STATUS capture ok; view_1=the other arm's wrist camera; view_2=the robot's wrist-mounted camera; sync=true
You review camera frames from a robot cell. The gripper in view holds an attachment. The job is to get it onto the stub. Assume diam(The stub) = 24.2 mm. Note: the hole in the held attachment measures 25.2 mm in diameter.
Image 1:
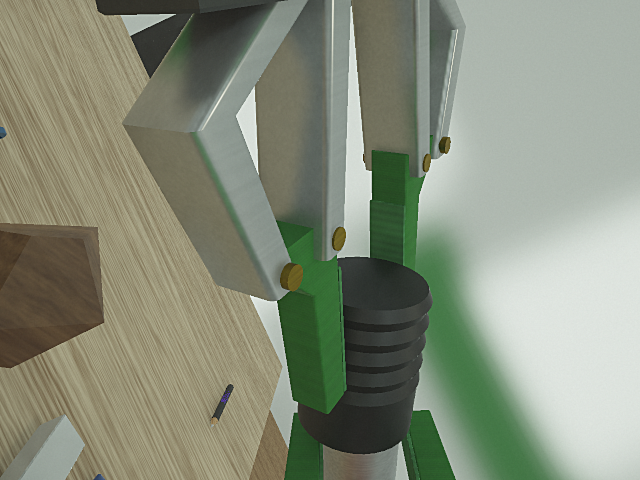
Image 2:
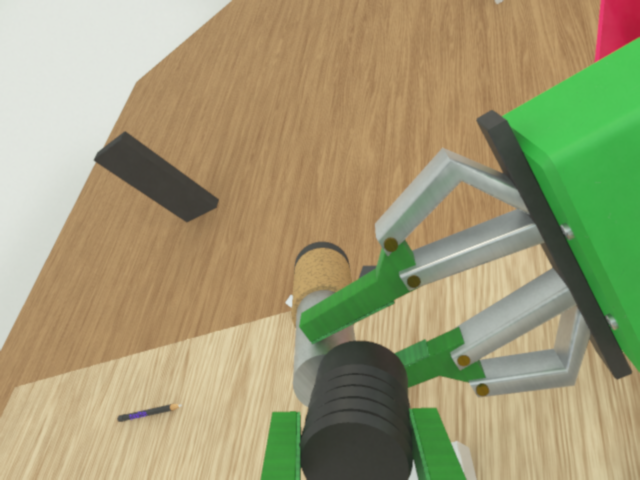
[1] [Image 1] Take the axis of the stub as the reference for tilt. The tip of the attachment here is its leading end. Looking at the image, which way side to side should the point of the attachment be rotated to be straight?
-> Right
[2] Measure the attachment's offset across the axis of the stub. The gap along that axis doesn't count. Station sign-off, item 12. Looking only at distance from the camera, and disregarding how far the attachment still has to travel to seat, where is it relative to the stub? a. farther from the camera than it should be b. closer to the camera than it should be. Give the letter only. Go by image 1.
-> b
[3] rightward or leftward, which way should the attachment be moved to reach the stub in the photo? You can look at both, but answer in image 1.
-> rightward
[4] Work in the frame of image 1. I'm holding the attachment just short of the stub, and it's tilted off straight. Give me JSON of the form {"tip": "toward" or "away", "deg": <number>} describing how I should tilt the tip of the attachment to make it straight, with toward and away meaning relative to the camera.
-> {"tip": "away", "deg": 7}
